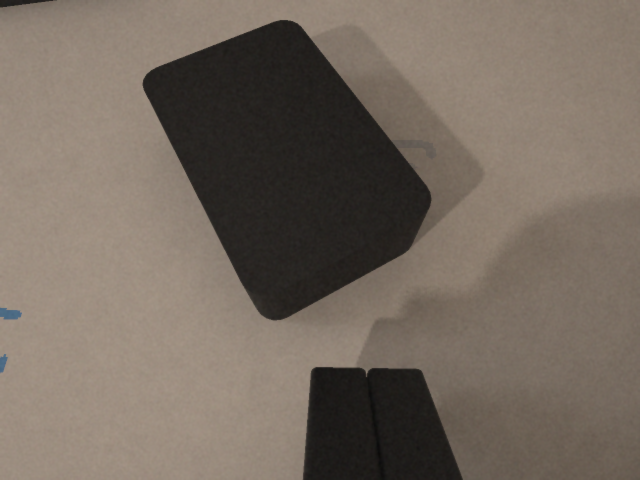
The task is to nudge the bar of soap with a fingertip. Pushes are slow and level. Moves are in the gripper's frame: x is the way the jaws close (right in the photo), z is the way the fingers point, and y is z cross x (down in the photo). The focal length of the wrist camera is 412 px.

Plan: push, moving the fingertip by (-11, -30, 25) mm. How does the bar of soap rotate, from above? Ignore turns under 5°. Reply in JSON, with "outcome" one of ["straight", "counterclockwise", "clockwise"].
{"outcome": "straight"}

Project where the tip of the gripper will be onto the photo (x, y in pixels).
(323, 245)

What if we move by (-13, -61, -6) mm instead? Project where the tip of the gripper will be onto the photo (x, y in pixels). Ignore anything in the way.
(313, 139)

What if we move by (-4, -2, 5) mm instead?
(349, 366)

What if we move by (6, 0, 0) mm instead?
(390, 386)
